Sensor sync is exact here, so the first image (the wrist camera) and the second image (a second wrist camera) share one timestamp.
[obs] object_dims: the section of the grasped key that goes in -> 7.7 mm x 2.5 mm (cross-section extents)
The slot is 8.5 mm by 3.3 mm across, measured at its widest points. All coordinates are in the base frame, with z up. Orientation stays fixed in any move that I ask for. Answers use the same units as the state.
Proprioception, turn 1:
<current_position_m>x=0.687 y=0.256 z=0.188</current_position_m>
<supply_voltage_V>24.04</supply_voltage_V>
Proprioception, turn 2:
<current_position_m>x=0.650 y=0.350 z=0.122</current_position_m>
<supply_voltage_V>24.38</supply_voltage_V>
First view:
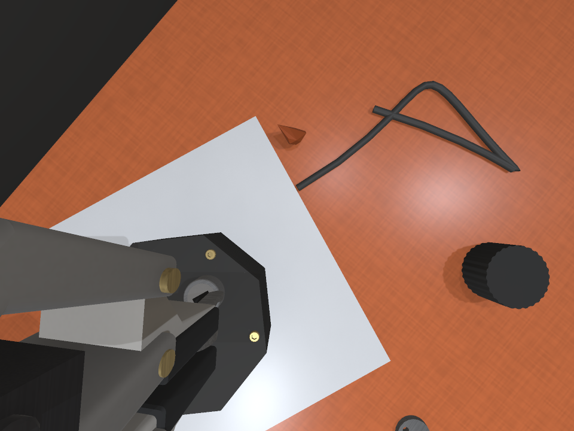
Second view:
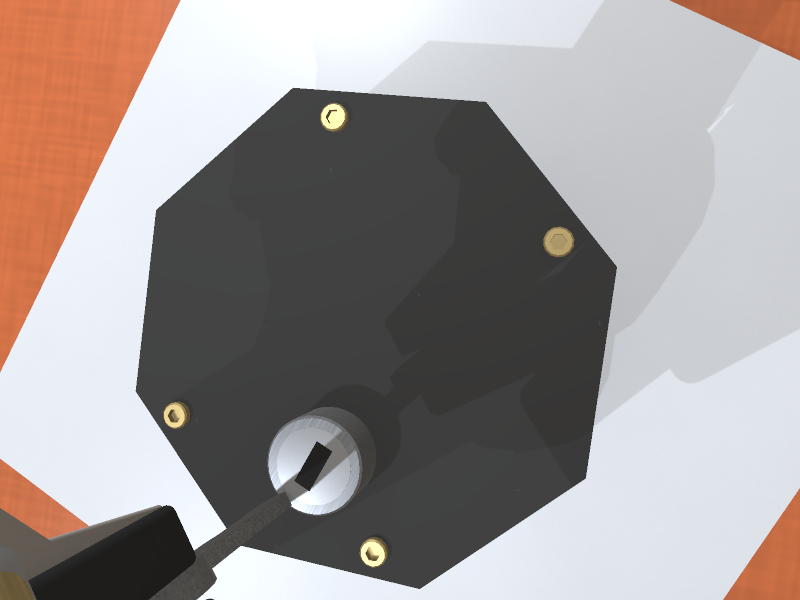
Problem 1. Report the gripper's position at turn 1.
x=0.687 y=0.256 z=0.188
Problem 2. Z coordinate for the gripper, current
0.122 m
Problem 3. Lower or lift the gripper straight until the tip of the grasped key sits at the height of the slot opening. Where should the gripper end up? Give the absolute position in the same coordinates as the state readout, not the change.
x=0.650 y=0.350 z=0.121
